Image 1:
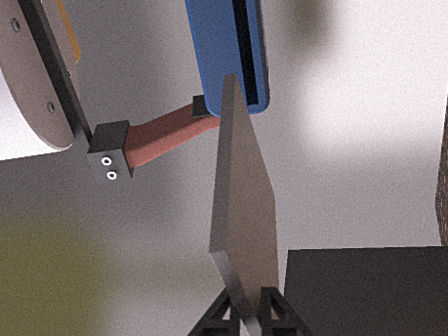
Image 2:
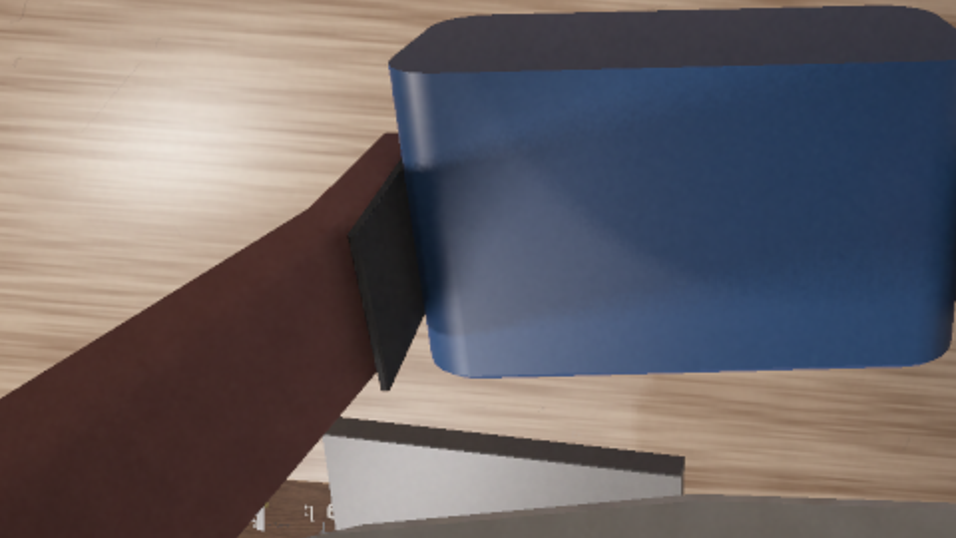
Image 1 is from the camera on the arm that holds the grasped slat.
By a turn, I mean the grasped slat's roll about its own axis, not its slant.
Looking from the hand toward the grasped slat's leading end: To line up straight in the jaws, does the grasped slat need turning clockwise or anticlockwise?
clockwise

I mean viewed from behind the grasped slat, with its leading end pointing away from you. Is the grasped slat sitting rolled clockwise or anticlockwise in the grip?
anticlockwise

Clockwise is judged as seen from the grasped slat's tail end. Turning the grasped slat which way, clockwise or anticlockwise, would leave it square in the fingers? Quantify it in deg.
clockwise, 16°
